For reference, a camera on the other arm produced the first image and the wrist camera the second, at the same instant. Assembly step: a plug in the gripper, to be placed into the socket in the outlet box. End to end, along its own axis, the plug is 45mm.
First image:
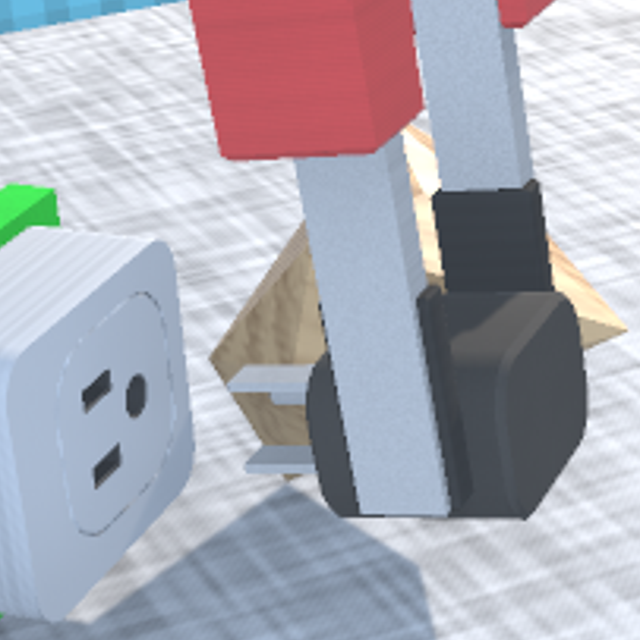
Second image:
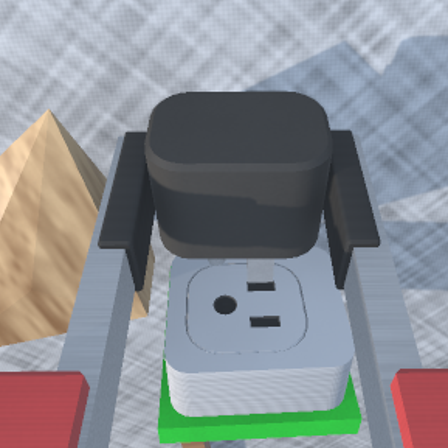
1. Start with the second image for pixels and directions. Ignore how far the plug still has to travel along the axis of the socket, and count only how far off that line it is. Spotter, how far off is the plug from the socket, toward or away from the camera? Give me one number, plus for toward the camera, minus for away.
+3.7 mm
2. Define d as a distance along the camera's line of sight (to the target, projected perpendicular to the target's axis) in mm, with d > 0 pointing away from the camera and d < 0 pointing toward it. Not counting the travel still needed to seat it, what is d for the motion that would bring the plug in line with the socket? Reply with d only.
3.7
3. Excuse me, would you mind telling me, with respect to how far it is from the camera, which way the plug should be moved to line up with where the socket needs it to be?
Farther from the camera
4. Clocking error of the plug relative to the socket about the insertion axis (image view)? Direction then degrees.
CW 3 deg
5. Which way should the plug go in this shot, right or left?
It should go right.
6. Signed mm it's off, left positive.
1.9 mm
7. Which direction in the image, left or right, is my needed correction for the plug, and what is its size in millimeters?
Right, 1.9 mm
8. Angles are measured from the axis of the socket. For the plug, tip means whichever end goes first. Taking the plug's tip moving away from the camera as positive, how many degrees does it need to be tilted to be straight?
-8°
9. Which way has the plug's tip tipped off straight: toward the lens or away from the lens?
Away from the lens, by 8°.
